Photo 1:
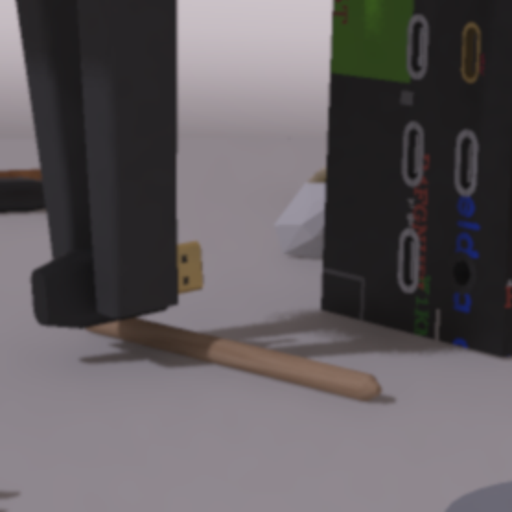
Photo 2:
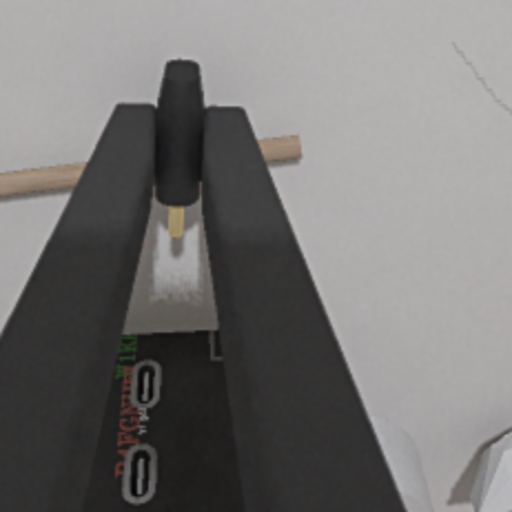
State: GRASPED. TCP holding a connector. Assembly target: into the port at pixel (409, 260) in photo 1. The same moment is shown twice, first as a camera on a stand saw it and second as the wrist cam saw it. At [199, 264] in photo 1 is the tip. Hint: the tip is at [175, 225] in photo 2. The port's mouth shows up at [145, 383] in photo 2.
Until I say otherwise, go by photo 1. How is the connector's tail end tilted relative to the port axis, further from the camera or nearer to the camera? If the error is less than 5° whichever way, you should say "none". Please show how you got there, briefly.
If it were straight, the connector would be seen about 56° from end-on
It's seen about 63° from end-on
Its tail end leans 63 - 56 = 7° further from the camera, so its tip points nearer to the camera
So: further
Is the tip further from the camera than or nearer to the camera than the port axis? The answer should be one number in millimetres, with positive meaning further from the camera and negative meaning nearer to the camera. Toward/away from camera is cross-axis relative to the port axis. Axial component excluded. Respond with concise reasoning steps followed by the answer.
Photo 1: tip at [199, 264], port at [409, 260]
Photo 2: tip at [175, 225], port at [145, 383]
Let g be the gap along the axis, d the offset away from photo 1's camera, and s the offset downward in photo 1
s ≈ -2.7 mm
In photo 1 it looks 34.3 mm out along the axis: 0.78 g + 0.63 d = 34.3
In photo 2 it looks 7.7 mm across the axis (right is positive): 1.0 d - 0.07 s = 7.7
Solving: g = 37.9 mm, d = 7.5 mm
So: 7.5
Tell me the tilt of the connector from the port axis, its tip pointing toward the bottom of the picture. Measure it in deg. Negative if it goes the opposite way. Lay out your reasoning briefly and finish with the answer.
Tip at [199, 264]
20 mm back along its center line: [87, 287]
If it were straight, that would be at [93, 274]
The difference has a component of 12.6 px toward the bottom of the picture
At about 6.33 px/mm, that's 12.6 / 6.33 = 2.0 mm
Its tail end leans asin(2.0 / 20) = 6° that way, so its tip points toward the top of the picture
So: -6
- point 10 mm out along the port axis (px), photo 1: [363, 265]
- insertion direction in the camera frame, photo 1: [0.72, 0.00, 0.69]
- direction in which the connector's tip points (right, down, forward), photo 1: [0.78, -0.12, 0.61]
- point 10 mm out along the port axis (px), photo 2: [141, 344]
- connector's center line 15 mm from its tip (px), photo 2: [179, 145]
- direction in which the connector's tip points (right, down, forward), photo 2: [-0.06, 0.94, 0.33]
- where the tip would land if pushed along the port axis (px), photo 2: [187, 386]
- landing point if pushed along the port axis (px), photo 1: [380, 248]
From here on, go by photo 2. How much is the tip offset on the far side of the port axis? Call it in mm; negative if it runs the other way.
-1.9
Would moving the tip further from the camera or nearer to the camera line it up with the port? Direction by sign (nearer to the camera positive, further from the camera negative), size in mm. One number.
-1.9
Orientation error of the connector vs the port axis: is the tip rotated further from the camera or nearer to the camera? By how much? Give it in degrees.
nearer, 6°
